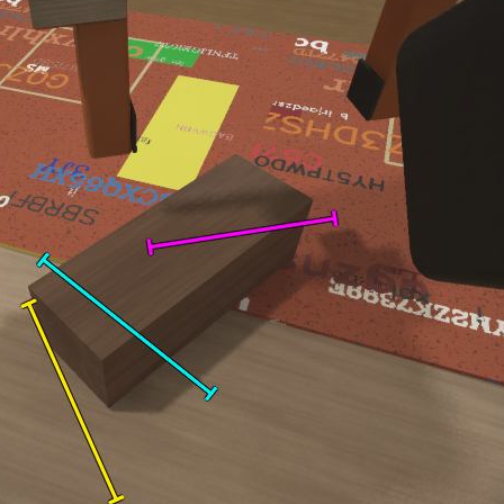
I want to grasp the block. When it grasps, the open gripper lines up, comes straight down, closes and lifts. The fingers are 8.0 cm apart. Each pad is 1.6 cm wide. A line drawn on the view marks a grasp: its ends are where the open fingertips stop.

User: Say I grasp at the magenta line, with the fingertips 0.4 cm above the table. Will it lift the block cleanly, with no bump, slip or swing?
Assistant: No.
